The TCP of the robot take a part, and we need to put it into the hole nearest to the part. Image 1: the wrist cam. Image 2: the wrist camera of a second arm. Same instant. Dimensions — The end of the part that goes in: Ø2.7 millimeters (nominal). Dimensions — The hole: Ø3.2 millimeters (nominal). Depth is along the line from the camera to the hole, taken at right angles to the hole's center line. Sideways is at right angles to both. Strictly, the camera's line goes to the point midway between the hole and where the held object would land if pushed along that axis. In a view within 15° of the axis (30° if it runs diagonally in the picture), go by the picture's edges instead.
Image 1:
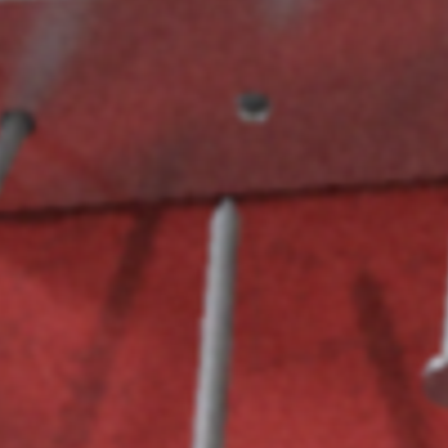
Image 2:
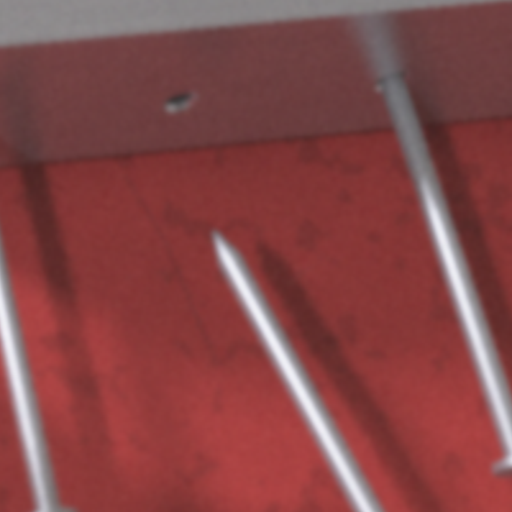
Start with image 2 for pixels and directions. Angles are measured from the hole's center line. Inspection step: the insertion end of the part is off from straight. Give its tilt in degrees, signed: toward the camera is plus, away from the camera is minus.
-4°
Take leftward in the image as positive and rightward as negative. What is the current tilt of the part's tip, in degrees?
12°
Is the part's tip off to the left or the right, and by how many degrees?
The left, 12°
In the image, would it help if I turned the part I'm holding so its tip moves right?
Yes
